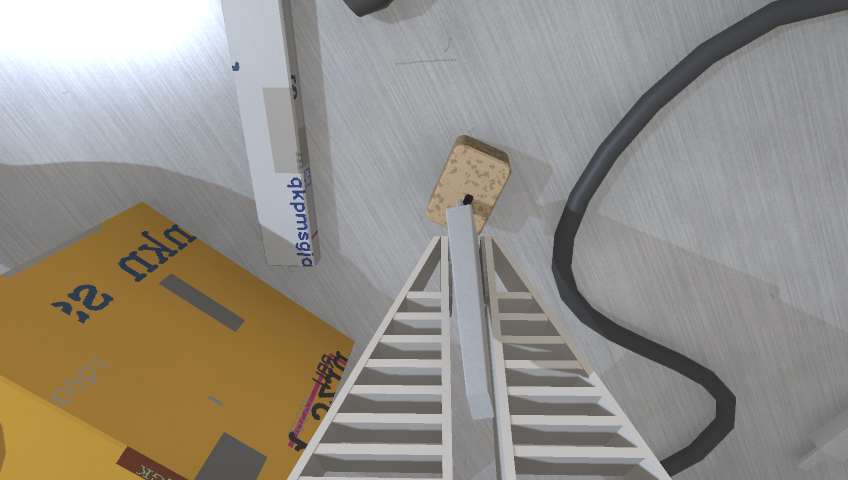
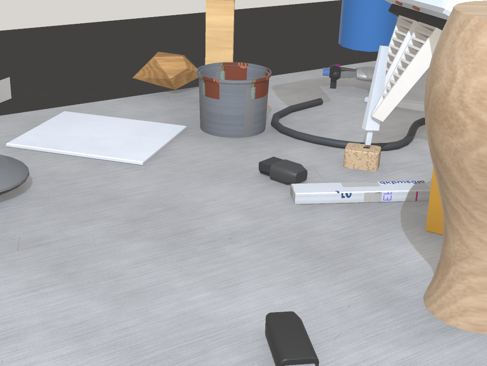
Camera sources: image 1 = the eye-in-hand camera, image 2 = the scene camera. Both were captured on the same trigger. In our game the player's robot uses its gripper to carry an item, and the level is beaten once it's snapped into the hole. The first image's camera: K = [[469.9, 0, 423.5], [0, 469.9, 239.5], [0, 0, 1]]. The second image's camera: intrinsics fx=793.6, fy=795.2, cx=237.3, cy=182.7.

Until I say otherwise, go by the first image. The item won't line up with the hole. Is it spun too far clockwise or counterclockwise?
It's spun 35.2° too far counterclockwise.
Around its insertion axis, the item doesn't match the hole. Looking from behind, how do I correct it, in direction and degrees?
Clockwise by 35.2°
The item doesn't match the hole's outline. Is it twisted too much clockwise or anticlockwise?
anticlockwise
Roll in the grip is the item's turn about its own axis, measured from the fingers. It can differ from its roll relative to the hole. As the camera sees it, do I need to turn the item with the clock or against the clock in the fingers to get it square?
with
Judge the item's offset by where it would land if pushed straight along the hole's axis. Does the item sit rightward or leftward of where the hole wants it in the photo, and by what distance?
Leftward, 1.7 mm
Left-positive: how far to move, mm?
-1.7 mm
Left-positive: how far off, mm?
1.7 mm
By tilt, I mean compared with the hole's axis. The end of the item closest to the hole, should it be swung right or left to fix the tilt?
It should be swung right.
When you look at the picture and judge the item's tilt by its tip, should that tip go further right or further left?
The tip should go further right.
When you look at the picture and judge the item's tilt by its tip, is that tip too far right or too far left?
The tip is too far left.
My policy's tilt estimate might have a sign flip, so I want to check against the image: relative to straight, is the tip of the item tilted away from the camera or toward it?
The tip is tilted toward the camera.
